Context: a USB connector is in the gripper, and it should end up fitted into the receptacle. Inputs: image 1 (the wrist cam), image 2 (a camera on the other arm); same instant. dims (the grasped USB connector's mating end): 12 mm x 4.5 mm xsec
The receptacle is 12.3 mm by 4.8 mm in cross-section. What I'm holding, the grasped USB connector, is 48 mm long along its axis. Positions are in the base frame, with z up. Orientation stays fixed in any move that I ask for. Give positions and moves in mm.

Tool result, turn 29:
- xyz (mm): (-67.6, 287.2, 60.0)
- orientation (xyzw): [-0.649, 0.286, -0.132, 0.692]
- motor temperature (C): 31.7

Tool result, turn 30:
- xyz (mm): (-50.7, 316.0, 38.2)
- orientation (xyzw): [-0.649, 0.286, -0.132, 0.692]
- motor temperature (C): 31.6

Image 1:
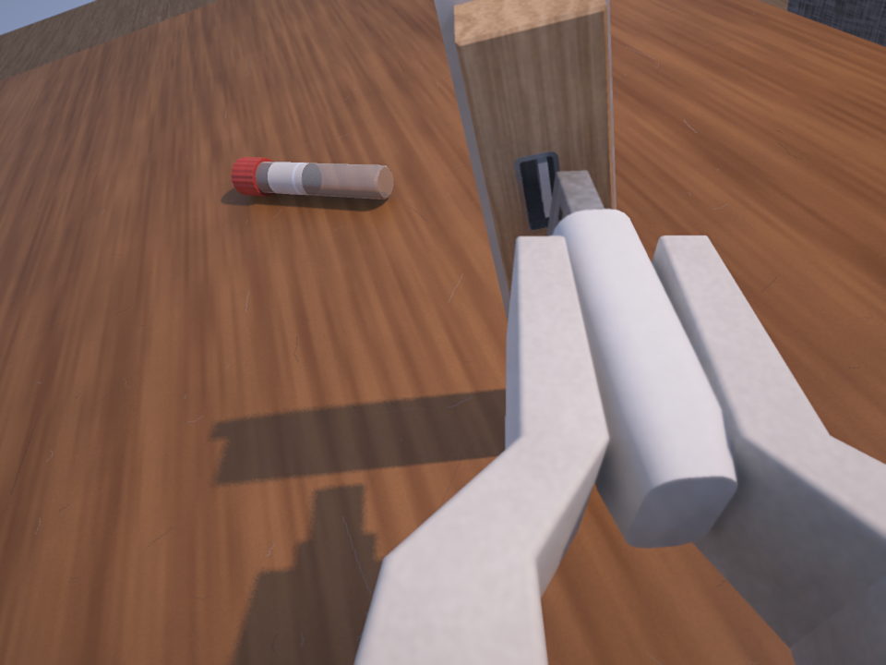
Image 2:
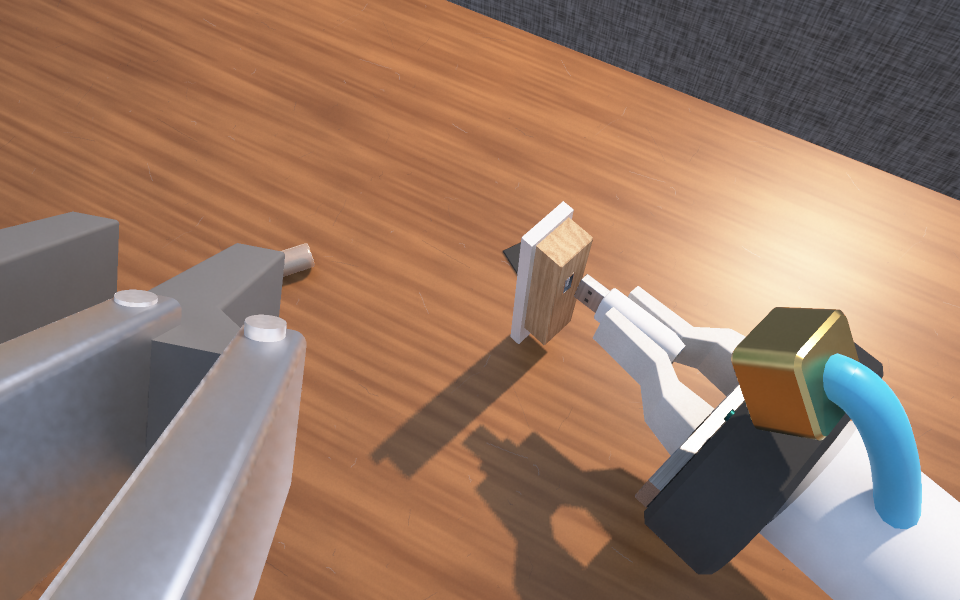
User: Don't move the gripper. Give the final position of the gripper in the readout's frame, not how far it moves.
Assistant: (-50.7, 316.0, 38.2)

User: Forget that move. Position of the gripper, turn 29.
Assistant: (-67.6, 287.2, 60.0)
